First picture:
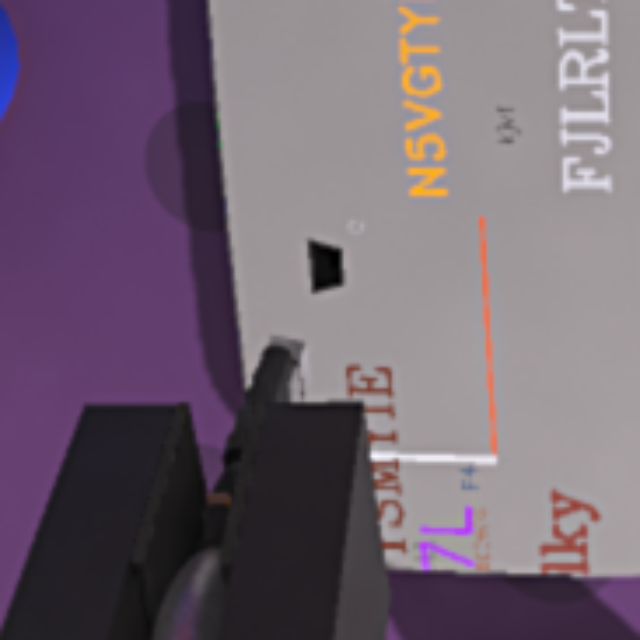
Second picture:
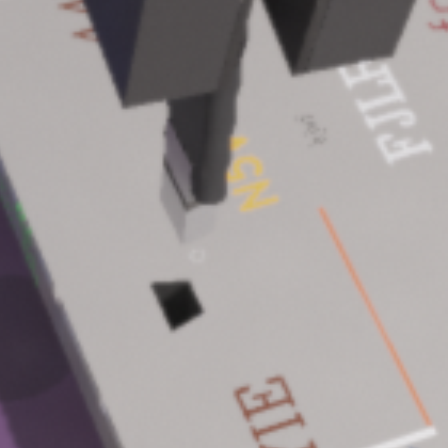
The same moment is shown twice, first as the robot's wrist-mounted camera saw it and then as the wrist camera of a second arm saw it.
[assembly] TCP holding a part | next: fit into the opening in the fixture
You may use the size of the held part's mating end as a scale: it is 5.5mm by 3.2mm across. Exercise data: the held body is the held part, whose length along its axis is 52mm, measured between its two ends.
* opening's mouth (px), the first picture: x=326, y=266
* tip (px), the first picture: x=291, y=360
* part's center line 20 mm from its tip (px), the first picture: x=257, y=458
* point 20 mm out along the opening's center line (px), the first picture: x=271, y=342
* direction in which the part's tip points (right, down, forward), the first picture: [-0.05, -0.25, 0.97]
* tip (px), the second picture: x=188, y=220
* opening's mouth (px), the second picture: x=178, y=301
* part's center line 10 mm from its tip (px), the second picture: x=197, y=138
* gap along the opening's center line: 15.8 mm
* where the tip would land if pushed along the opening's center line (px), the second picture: x=195, y=329
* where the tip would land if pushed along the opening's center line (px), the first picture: x=332, y=298
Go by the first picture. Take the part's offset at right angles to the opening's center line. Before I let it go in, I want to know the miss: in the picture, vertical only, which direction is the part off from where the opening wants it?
Down
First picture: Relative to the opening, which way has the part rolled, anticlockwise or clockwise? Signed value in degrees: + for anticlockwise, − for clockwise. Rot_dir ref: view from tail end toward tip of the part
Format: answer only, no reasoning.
1
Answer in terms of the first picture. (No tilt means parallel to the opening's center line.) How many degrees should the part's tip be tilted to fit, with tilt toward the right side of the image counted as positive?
7°
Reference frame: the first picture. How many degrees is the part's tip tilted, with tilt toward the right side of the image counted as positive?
-7°
